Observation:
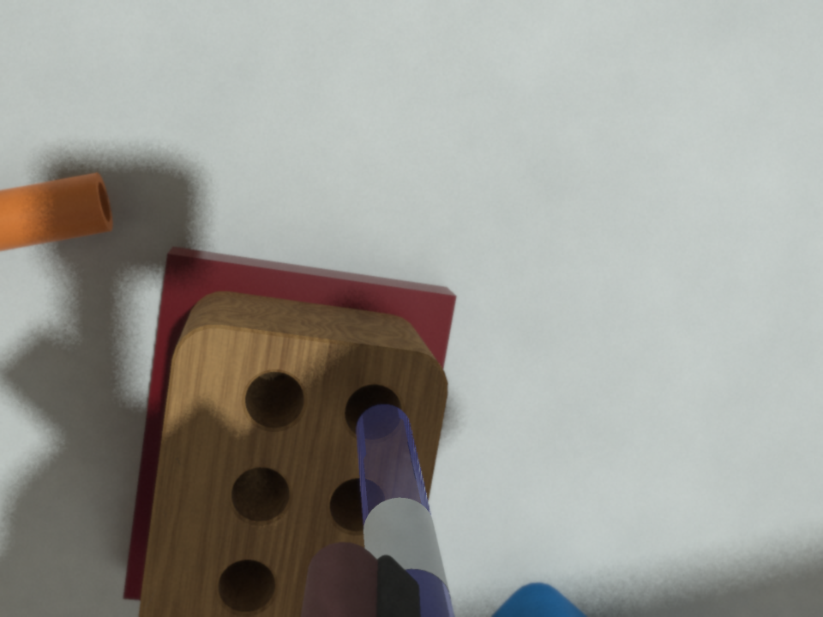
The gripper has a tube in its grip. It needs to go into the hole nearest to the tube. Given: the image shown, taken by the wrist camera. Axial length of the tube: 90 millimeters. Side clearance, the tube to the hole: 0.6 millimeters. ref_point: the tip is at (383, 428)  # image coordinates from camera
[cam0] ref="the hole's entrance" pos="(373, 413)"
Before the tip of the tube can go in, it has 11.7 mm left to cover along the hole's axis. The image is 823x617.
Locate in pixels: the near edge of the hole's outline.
(364, 387)
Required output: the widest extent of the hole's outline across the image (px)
58 px
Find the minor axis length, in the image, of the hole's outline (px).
54 px
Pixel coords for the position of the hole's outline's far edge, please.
(383, 438)
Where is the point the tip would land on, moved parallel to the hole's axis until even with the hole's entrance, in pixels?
(377, 412)
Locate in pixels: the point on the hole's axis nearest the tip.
(379, 429)
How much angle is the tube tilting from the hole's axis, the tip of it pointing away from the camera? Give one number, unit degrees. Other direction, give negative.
-2.1
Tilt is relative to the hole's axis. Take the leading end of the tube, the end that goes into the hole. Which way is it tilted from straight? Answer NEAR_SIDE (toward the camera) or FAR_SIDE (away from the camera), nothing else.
NEAR_SIDE
